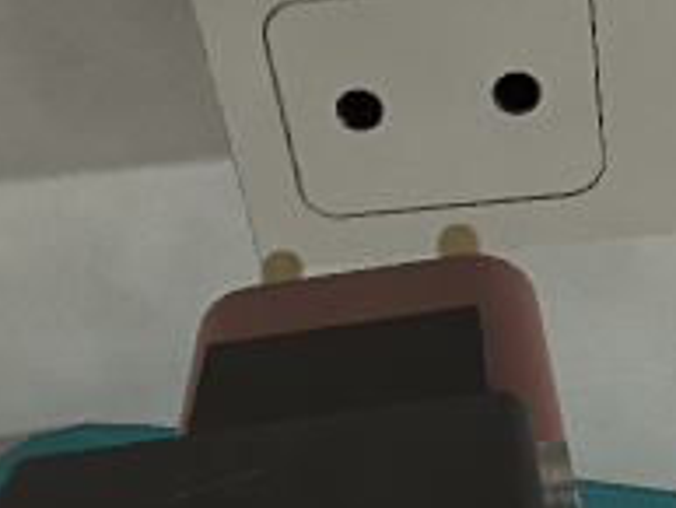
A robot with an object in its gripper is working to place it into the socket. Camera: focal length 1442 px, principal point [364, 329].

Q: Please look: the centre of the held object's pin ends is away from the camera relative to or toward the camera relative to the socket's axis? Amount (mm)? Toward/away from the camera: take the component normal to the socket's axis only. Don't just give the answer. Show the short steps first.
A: Leading end at [370, 253], socket at [437, 102]
Gap along the axis ≈ 27.1 mm
Pushed straight in, it lands at [386, 120]
Its miss has a component of 23.1 px away from the camera
Scale that way ≈ 7.2 px/mm
Offset = 23.1 / 7.2 = 3.2 mm
So: away, 3.2 mm
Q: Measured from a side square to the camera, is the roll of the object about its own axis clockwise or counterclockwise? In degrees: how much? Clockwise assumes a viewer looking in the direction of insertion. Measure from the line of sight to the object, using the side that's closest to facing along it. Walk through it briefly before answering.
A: Across its leading end, its midline runs from [264, 269] to [477, 236]
Square to the camera, that would run from [261, 253] to [478, 253]
So it's rolled about 10° counterclockwise
So: counterclockwise, 10 deg
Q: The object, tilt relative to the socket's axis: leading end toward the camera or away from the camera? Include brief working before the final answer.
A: If it were straight, the object would be seen about 37° from end-on
It's seen about 28° from end-on
Its tail end leans 37 - 28 = 9° toward the camera, so its leading end points away from the camera
So: away
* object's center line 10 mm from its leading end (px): [370, 299]
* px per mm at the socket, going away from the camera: 7.3
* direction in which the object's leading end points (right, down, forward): [0.00, -0.51, 0.86]
